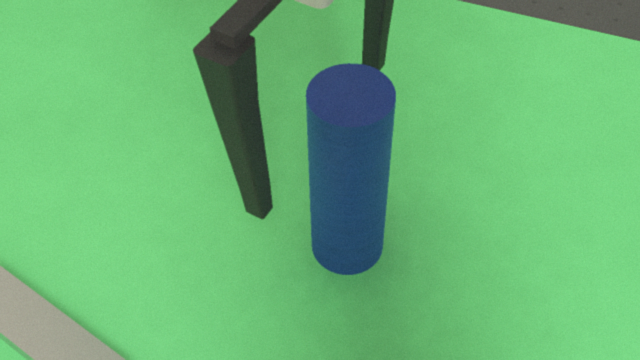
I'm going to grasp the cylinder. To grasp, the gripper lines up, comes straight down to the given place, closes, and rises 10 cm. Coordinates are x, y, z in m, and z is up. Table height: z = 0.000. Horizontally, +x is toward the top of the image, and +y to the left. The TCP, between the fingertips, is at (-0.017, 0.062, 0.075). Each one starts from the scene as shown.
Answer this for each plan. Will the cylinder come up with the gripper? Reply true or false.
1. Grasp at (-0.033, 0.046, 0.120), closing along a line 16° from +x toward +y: false
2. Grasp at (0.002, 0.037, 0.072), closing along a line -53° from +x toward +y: false
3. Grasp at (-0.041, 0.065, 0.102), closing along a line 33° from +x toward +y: false
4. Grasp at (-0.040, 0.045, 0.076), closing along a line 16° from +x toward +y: true
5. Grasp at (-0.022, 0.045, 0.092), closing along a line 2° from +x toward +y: true
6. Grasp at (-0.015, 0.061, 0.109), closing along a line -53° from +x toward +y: false
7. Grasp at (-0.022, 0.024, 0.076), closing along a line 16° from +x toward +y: false
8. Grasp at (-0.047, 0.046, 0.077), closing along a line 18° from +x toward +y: true
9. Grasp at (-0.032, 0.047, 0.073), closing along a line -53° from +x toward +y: true
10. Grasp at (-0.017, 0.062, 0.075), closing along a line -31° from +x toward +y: false
